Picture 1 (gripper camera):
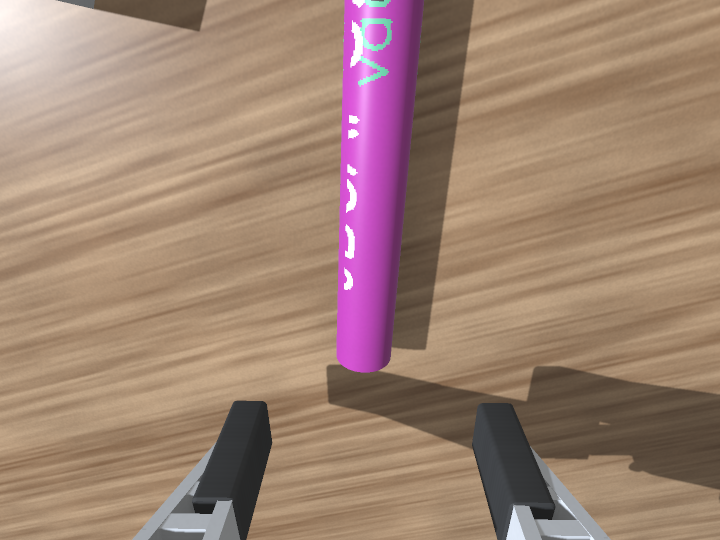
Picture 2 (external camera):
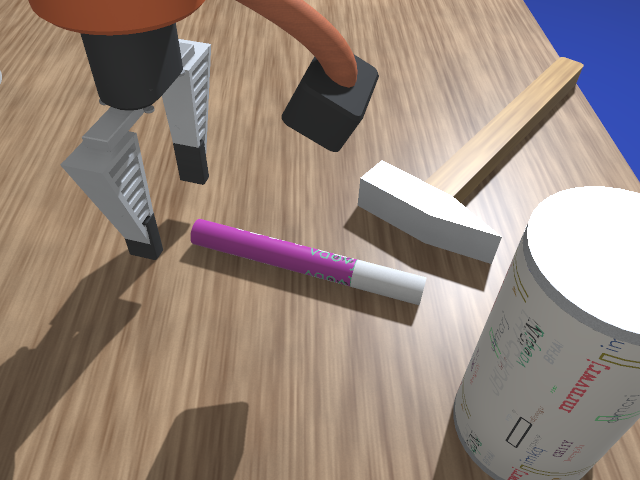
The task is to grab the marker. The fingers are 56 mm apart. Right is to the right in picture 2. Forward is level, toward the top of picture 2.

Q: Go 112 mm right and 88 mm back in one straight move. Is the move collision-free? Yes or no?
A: No
